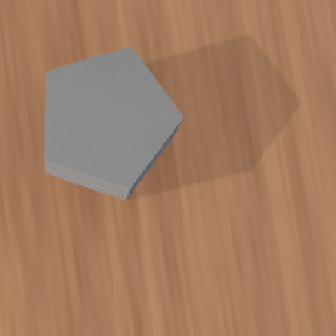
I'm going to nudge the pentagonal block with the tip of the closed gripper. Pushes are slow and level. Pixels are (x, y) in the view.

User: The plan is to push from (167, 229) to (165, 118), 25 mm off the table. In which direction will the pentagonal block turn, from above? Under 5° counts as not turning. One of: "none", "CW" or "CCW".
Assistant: CCW
